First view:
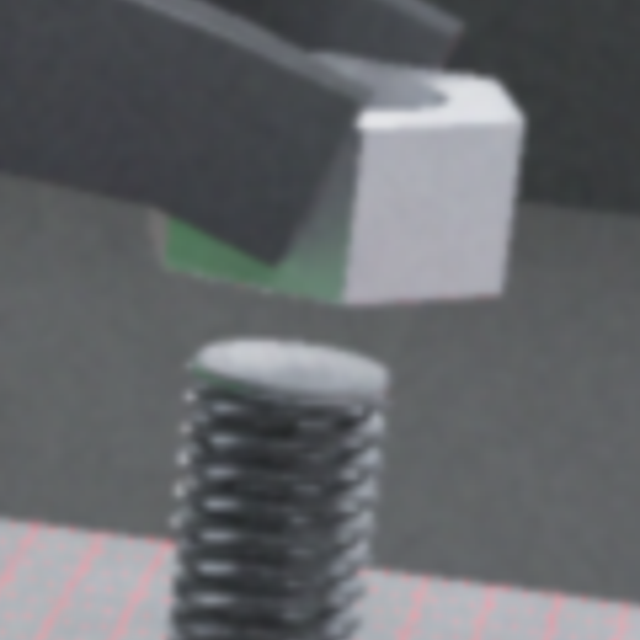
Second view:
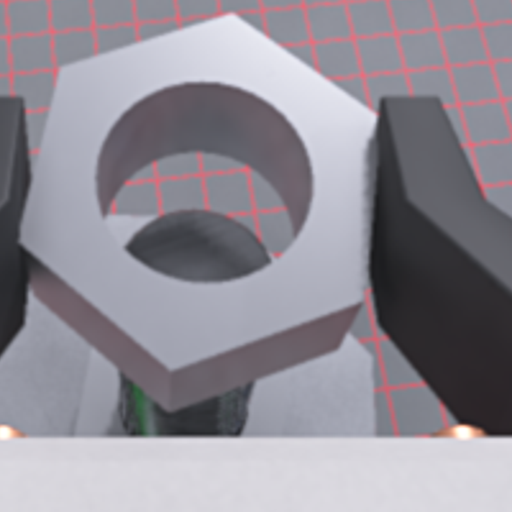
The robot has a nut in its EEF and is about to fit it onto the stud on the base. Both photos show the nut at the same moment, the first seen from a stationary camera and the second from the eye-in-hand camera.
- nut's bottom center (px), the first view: (320, 261)
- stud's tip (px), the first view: (292, 365)
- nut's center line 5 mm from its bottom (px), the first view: (325, 219)
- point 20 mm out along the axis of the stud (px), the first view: (311, 198)
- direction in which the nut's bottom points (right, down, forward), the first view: [-0.06, 0.95, 0.29]
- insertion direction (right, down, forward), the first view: [-0.06, 0.95, 0.29]
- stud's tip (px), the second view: (195, 285)
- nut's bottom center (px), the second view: (198, 240)
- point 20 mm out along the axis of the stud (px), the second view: (200, 234)
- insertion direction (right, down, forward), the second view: [0.00, 0.49, 0.87]
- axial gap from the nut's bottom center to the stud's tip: 12.8 mm
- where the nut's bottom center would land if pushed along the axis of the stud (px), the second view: (195, 272)
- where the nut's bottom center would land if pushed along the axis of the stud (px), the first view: (308, 367)
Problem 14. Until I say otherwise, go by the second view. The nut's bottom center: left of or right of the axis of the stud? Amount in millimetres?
0.2 mm left
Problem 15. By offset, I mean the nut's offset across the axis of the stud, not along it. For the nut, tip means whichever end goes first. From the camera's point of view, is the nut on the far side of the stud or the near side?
The far side
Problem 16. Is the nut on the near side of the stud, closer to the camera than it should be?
No
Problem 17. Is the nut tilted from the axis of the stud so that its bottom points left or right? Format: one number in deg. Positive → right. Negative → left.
0
